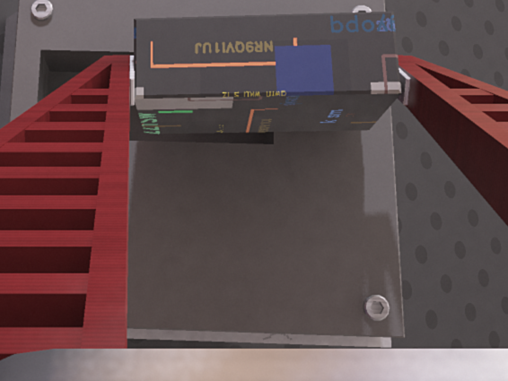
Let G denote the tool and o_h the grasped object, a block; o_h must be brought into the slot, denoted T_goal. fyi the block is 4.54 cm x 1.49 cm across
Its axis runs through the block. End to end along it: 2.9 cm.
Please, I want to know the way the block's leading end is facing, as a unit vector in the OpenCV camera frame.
[0.08, 0.29, 0.95]

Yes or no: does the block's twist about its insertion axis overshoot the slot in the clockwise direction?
No

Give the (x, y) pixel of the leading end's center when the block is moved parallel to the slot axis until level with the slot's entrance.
(252, 102)

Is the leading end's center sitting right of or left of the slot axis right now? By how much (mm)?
Right, 20 mm

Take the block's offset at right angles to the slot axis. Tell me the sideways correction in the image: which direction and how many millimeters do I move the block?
Left, 20 mm

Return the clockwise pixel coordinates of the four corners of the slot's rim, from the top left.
(40, 49), (272, 55), (273, 144), (34, 138)

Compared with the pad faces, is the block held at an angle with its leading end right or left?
Right

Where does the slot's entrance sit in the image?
(154, 96)

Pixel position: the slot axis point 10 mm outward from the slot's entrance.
(154, 83)

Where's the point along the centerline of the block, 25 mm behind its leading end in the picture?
(262, 61)

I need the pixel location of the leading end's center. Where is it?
(254, 97)

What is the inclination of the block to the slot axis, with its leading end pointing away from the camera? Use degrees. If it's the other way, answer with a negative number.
0.7

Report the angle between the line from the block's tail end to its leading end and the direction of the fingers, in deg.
33.9°

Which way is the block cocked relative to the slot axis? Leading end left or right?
Right

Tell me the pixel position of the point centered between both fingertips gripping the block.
(257, 67)

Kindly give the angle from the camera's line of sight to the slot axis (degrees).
15.1°
